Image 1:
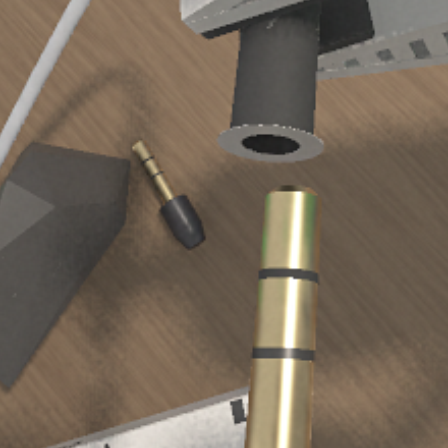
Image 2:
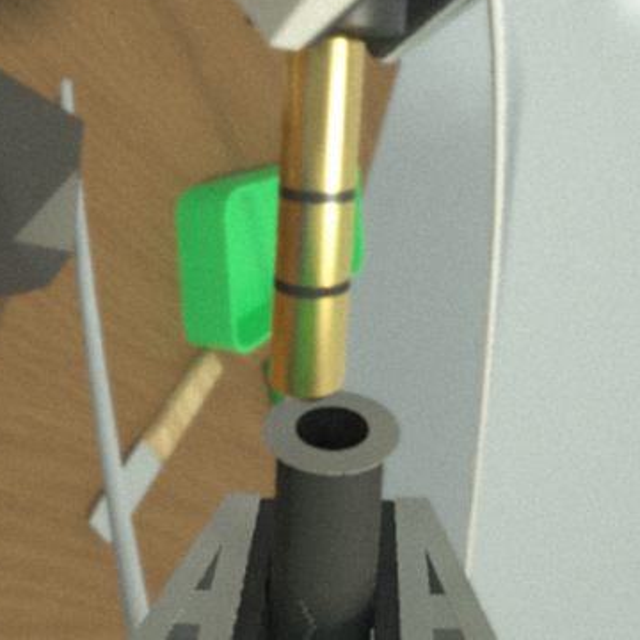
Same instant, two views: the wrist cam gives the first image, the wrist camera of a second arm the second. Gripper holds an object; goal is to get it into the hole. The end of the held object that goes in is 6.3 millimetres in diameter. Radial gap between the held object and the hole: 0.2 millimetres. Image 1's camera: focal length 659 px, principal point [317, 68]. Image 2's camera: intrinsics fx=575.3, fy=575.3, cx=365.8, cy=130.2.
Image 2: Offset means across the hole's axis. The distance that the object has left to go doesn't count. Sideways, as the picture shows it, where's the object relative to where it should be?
Too far left

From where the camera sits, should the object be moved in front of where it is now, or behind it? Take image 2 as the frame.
behind
